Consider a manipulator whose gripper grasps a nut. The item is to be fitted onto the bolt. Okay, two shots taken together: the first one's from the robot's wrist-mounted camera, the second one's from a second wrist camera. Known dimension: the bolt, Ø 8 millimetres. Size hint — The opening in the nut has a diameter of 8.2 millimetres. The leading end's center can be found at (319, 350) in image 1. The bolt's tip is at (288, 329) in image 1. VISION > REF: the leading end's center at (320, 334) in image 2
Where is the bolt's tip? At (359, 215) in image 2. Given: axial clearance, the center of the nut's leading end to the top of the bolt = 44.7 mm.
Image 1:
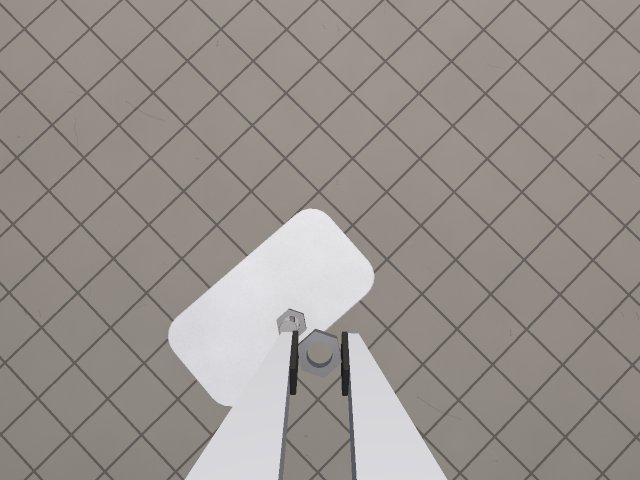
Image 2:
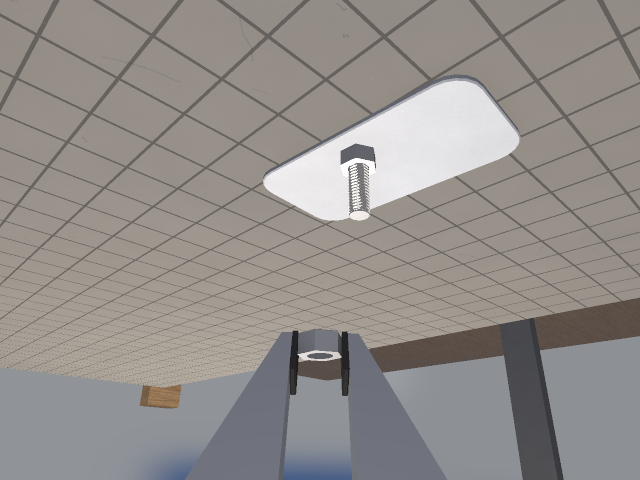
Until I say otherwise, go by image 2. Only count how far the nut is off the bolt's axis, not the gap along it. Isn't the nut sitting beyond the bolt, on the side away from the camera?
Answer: No
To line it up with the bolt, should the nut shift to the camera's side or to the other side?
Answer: the other side
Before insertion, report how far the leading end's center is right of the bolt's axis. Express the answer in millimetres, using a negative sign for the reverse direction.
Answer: -14
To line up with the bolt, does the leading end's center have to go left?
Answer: no
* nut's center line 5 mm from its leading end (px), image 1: (319, 353)
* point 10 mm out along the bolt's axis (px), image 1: (286, 332)
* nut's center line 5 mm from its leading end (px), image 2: (320, 350)
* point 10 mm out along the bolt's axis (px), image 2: (359, 240)
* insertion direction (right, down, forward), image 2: [0.02, -0.90, 0.43]
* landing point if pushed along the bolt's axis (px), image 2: (322, 212)
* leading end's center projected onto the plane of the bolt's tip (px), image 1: (320, 334)
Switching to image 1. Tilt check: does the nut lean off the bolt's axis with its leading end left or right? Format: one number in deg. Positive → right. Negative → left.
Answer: 1
